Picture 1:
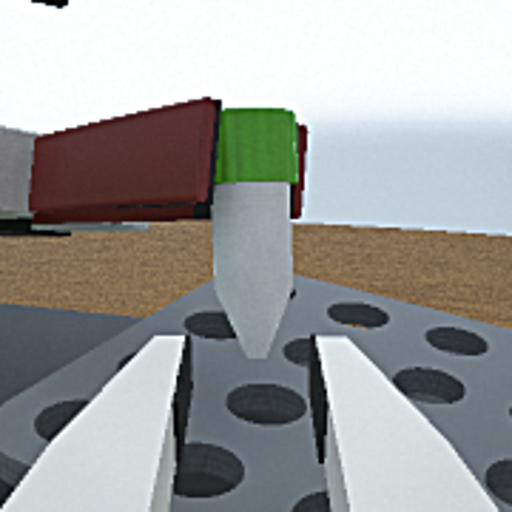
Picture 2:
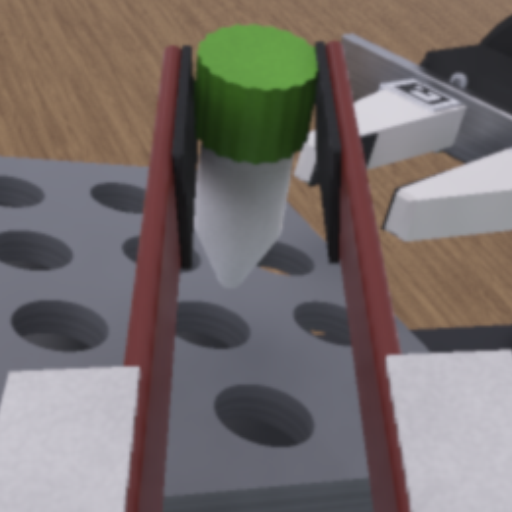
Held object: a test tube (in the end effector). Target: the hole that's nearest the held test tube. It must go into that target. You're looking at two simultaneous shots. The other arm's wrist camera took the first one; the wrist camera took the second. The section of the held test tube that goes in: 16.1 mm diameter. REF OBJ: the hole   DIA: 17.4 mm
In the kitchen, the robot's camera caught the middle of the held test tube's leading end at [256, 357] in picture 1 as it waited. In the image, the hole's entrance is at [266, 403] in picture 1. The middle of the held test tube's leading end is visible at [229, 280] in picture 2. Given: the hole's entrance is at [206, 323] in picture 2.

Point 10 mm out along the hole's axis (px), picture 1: [270, 361]
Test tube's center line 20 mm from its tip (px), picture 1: [252, 260]
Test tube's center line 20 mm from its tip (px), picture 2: [240, 198]
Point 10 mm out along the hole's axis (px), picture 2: [218, 277]
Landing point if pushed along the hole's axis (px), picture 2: [216, 331]
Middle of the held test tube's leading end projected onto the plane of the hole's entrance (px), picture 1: [253, 402]
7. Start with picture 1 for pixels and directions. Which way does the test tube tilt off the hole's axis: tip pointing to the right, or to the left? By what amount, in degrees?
7° right
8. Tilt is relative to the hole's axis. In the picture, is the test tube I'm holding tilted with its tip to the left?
No
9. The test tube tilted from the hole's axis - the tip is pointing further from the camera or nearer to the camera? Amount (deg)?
18° nearer
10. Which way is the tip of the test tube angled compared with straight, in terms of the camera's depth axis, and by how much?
Toward the camera, 18°
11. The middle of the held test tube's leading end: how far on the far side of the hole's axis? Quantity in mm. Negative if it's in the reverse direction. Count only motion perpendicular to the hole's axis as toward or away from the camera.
0.1
